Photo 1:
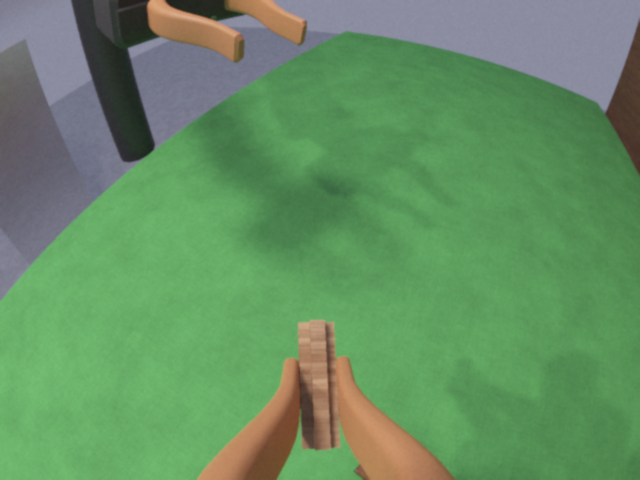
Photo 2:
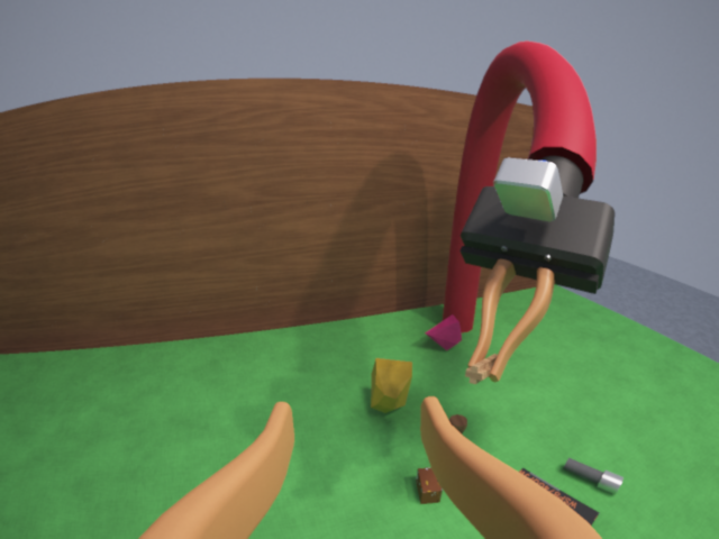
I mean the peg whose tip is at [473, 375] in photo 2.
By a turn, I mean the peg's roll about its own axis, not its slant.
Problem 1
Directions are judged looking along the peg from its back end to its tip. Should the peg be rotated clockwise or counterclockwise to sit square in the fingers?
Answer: counterclockwise
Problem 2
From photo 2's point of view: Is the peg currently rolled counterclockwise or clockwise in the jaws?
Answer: counterclockwise
